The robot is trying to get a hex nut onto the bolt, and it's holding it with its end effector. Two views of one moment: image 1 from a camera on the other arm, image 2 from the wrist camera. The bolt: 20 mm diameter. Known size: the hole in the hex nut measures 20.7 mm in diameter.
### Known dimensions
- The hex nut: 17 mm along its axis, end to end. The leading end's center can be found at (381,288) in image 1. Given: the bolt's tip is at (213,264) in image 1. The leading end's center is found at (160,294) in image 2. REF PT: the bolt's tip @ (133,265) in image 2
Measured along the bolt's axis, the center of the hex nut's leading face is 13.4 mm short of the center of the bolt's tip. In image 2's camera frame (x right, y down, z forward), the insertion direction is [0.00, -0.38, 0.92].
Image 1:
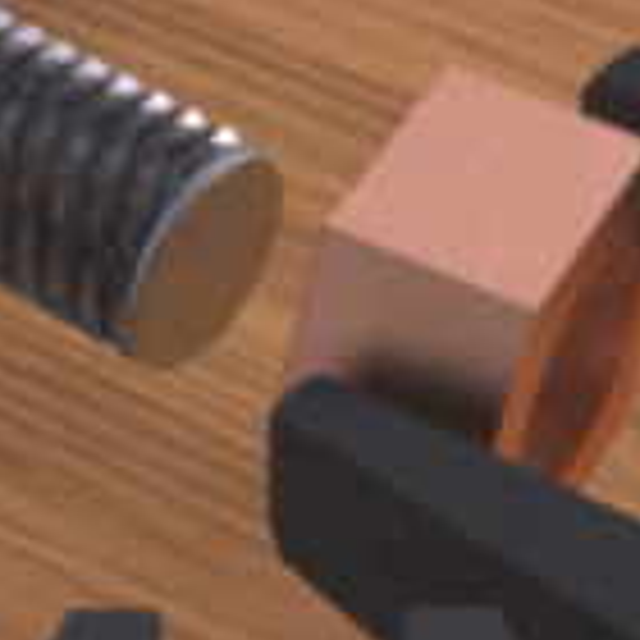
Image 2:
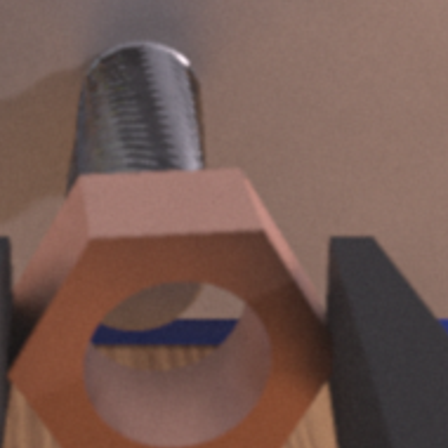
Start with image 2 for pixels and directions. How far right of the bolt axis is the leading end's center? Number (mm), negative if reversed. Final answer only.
3.4
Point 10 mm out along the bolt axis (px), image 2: (131,302)
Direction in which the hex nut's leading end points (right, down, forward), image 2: [-0.12, -0.38, 0.92]
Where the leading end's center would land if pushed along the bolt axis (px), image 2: (161,245)
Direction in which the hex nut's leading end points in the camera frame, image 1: [-0.87, -0.38, 0.32]
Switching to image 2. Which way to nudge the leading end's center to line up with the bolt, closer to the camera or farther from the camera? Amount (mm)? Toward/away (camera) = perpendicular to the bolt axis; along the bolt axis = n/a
2.9 mm farther
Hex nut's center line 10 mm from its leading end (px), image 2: (170,335)
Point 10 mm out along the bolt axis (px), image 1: (317,321)
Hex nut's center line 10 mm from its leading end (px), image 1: (498,337)
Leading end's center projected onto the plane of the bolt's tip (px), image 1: (240,212)
